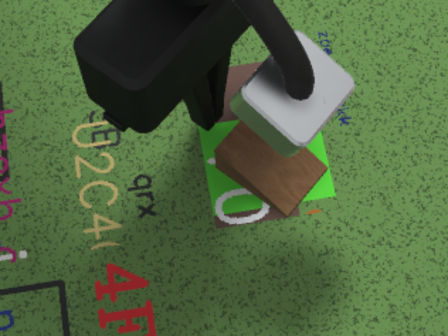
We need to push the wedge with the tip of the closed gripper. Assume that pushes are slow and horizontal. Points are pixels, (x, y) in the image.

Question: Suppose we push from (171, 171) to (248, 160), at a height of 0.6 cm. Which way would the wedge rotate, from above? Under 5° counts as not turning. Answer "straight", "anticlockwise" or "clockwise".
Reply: straight

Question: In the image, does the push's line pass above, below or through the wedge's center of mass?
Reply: Through it

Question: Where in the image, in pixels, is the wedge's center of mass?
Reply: (262, 156)

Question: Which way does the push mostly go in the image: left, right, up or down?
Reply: right
